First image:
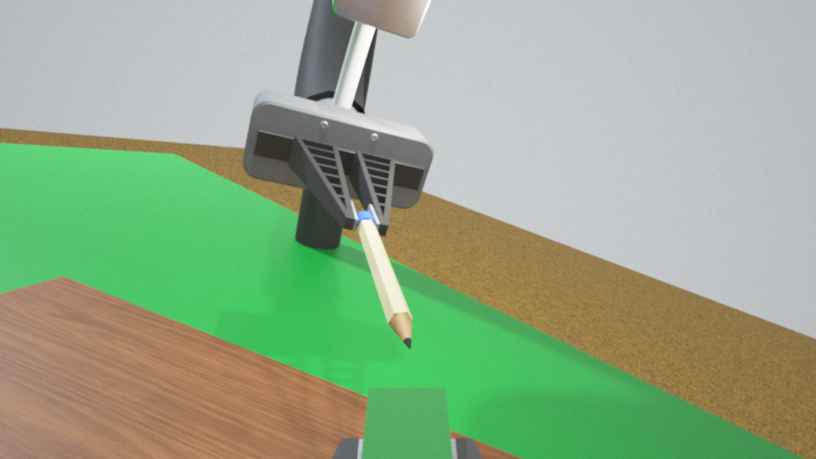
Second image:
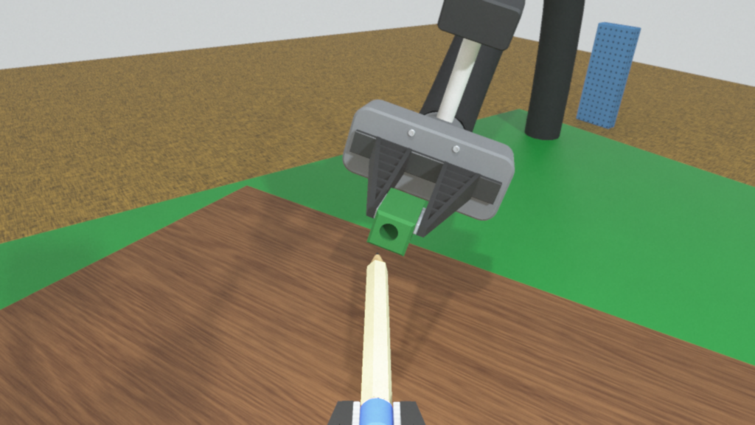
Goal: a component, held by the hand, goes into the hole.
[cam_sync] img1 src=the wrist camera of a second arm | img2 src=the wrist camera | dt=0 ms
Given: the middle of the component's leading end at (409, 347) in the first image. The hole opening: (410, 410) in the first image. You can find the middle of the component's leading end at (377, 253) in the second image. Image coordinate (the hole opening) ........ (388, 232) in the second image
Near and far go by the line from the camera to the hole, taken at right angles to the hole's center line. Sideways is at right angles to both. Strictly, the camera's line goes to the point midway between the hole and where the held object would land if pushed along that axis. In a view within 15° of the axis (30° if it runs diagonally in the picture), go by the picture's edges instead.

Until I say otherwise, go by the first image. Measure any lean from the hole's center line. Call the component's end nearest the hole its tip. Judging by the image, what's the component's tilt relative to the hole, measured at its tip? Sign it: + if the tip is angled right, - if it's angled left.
13°

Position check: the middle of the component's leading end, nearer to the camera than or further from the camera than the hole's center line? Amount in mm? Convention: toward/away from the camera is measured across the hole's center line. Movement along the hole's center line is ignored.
Nearer, 2 mm

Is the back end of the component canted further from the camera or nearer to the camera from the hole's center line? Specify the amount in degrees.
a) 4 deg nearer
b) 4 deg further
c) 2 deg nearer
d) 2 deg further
a

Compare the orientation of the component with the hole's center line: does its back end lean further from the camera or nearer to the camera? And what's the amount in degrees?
Nearer, 4 deg

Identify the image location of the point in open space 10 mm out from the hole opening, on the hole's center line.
(410, 387)

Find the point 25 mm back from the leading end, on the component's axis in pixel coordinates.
(394, 306)

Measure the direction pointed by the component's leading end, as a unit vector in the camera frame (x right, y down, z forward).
[0.22, 0.42, -0.88]

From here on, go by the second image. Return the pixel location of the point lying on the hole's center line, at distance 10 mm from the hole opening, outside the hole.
(384, 240)

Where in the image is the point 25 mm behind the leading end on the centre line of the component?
(377, 281)

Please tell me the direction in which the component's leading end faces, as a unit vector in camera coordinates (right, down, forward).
[0.00, -0.38, 0.93]

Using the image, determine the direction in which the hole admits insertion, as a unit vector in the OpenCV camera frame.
[0.23, -0.37, 0.90]

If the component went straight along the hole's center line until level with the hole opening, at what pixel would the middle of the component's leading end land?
(390, 229)

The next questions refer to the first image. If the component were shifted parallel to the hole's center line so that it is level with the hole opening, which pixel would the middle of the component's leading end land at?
(410, 405)
